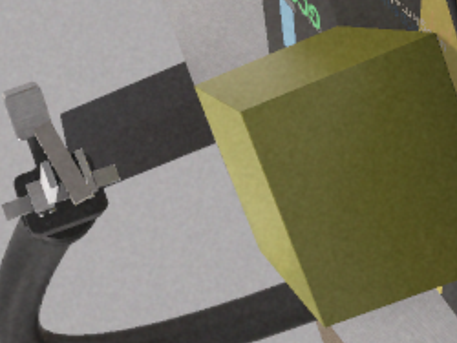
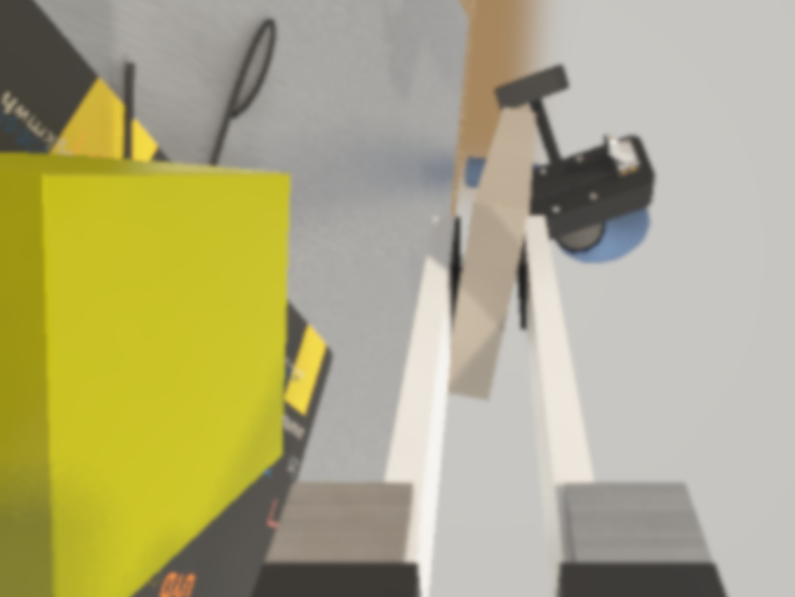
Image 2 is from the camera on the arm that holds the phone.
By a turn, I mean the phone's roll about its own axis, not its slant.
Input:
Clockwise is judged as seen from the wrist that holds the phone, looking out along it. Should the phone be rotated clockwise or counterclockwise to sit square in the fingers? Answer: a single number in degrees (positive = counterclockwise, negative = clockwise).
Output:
10
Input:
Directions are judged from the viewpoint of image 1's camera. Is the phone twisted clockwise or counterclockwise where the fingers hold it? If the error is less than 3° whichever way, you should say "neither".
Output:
Counterclockwise
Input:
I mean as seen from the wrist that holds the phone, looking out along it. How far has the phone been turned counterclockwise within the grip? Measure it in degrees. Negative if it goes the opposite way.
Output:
-10
